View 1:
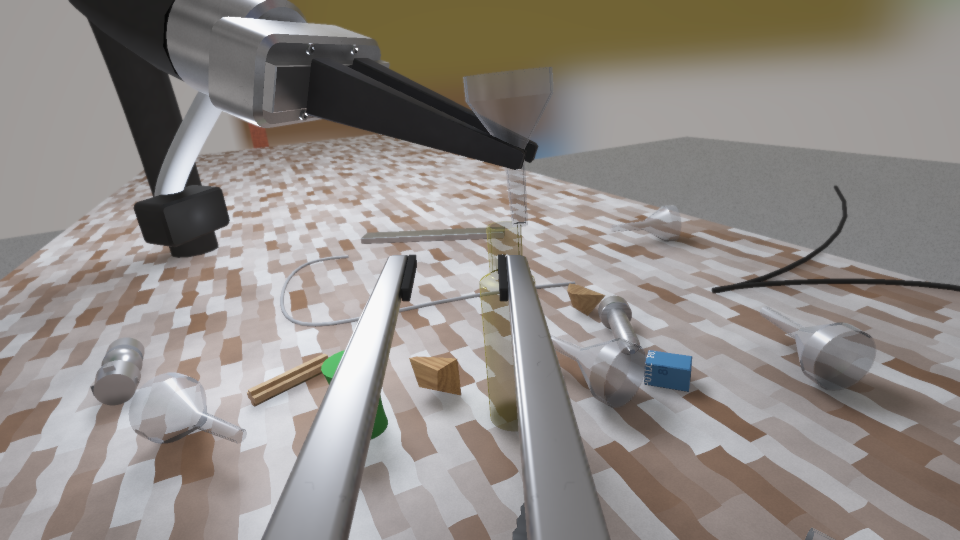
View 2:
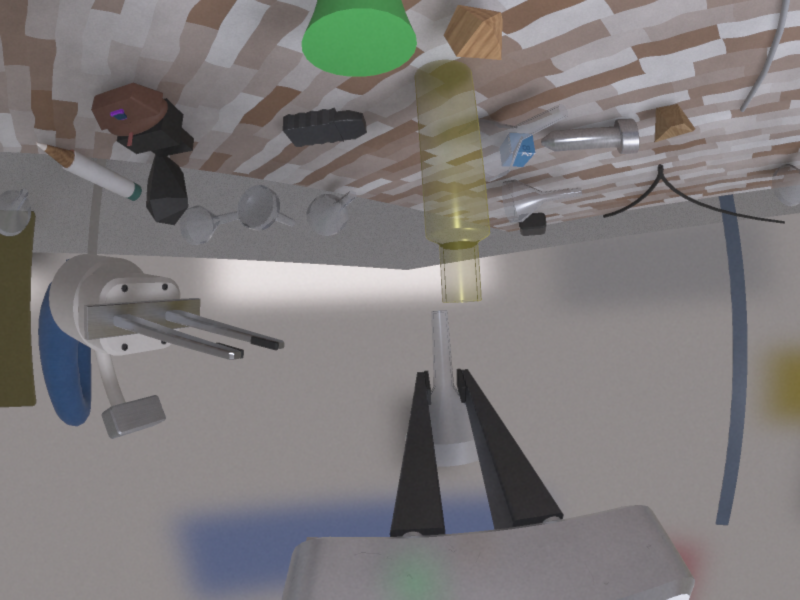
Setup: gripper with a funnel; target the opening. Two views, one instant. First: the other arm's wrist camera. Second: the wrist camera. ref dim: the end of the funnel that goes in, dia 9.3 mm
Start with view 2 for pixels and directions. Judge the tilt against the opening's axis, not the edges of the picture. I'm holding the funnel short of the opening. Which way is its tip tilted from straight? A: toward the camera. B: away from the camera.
B

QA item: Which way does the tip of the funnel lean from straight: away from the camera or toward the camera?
The tip leans 2° away from the camera.

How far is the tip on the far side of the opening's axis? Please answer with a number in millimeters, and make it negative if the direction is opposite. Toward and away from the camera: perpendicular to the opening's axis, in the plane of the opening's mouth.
+10.4

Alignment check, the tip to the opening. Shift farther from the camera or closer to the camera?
closer
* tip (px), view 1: (519, 225)
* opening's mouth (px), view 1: (503, 225)
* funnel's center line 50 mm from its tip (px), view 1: (510, 114)
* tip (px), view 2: (439, 311)
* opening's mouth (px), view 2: (462, 301)
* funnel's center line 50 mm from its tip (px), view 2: (445, 418)
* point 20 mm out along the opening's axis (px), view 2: (464, 347)
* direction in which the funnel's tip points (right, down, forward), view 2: [-0.06, -0.99, 0.09]
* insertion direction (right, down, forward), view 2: [-0.05, -1.00, 0.05]
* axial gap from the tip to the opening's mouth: 3.3 mm
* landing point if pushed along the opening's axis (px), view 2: (438, 303)
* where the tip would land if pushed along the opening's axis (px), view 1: (520, 231)

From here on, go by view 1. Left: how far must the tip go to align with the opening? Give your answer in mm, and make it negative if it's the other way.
+7.8

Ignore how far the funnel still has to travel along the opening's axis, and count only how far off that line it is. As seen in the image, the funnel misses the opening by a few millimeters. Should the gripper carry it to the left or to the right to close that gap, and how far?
To the left, 7.8 mm
